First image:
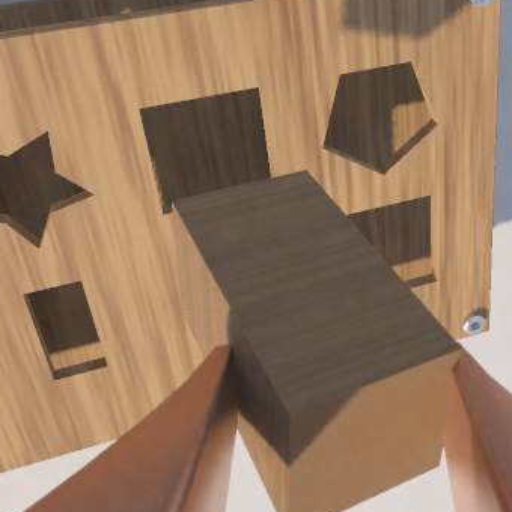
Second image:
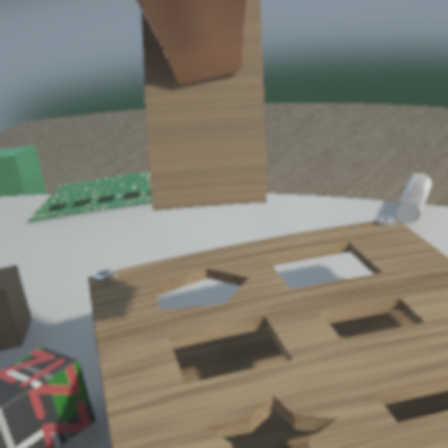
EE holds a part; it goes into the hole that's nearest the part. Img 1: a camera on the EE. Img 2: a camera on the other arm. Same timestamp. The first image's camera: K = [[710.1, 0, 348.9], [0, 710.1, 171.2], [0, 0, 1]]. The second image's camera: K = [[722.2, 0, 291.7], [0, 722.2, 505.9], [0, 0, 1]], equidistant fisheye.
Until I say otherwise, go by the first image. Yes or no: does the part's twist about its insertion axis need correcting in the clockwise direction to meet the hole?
No

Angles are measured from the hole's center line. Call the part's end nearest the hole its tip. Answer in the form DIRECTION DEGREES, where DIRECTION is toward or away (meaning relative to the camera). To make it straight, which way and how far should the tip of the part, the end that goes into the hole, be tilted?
away 8

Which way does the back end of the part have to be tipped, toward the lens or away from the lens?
Toward the lens

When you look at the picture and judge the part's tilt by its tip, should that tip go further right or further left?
The tip should go further right.

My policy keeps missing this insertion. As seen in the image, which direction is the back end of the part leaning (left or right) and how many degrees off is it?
Right, 8 degrees
